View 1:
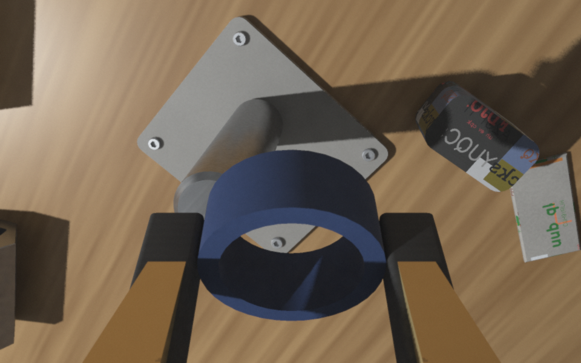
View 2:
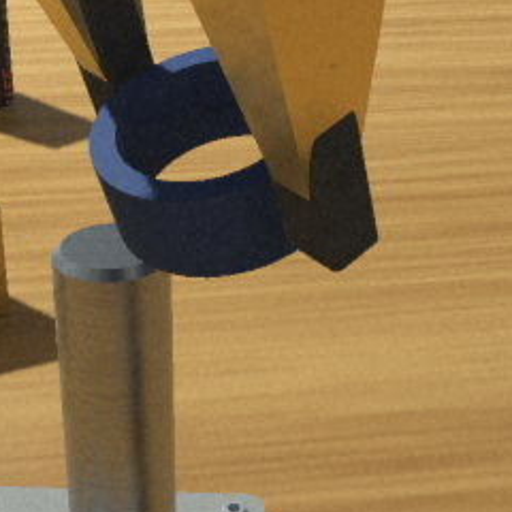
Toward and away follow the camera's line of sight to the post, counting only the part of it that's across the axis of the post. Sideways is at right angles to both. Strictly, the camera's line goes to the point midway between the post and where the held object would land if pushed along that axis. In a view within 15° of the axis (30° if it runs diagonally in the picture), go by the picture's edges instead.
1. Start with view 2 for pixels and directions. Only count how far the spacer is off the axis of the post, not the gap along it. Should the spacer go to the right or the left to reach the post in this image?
The left

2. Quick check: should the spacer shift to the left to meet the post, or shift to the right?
It should shift to the left.

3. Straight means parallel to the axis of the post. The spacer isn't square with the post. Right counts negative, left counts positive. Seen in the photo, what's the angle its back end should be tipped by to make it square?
-14°

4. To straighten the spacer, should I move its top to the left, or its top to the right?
Top to the right

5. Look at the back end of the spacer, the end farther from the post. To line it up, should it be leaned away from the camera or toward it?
Away

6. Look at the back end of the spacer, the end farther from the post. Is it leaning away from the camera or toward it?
Toward it

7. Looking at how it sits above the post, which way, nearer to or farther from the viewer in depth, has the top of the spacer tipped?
Toward the viewer

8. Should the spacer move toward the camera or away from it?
away

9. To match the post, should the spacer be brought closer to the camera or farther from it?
Farther
